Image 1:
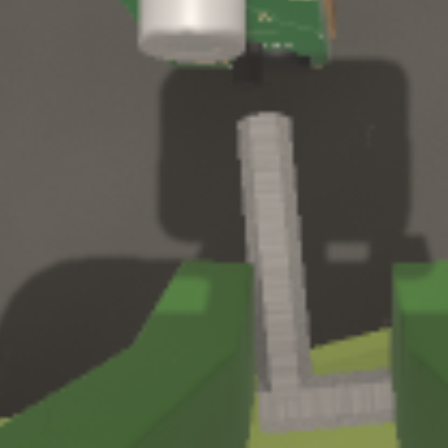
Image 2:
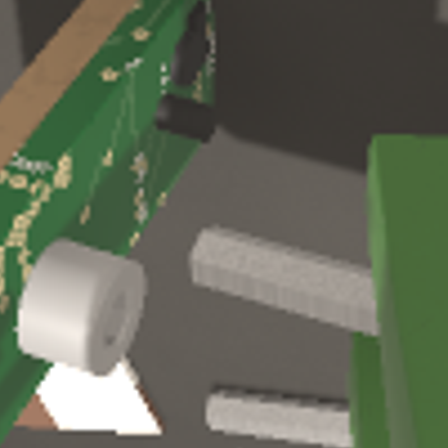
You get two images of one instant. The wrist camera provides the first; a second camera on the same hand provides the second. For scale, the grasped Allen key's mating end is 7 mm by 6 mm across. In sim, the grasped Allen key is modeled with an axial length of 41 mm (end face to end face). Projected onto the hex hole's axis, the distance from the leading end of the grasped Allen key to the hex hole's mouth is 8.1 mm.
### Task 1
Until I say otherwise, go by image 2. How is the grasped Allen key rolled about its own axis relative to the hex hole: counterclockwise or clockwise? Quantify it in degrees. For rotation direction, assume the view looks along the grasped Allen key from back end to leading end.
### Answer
Hard to tell from this view: somewhere between 26° clockwise and 2° counterclockwise. A closer look or another angle would help.

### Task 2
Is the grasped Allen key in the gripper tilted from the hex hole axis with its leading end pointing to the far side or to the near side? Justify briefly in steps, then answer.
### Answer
If it were straight, the grasped Allen key would be seen about 73° from end-on
It's seen about 66° from end-on
Its back end leans 73 - 66 = 7° to the near side, so its leading end points to the far side
Answer: Far side

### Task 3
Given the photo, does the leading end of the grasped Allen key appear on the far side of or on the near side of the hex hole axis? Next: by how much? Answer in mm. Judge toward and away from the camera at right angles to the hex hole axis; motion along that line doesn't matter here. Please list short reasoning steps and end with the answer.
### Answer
Image 2: leading end at [201, 253], hex hole at [118, 320]
Image 1: leading end at [263, 117], hex hole at [191, 49]
Let g be the gap along the axis, d the offset away from image 2's camera, and s the offset downward in image 2
s ≈ -10.1 mm
In image 2 it looks 6.4 mm out along the axis: 0.94 g + 0.33 d + 0.01 s = 6.4
In image 1 it looks 9.8 mm across the axis (right is positive): -0.65 d - 0.76 s = 9.8
Solving: g = 8.1 mm, d = -3.3 mm
Answer: Near side, 3.3 mm
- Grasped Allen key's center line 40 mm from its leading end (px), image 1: [289, 421]
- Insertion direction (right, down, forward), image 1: [0.00, -0.97, 0.25]
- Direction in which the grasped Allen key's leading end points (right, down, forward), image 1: [-0.09, -0.95, 0.31]
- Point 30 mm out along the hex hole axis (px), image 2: [363, 399]
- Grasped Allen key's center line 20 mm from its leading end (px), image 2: [365, 300]
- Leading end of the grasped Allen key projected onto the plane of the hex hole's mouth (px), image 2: [136, 233]
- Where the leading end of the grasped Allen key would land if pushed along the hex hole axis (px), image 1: [264, 59]

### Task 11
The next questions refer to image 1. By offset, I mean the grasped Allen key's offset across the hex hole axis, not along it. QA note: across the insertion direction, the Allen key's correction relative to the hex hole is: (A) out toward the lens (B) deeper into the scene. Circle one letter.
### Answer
A

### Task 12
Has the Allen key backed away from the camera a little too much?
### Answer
Yes
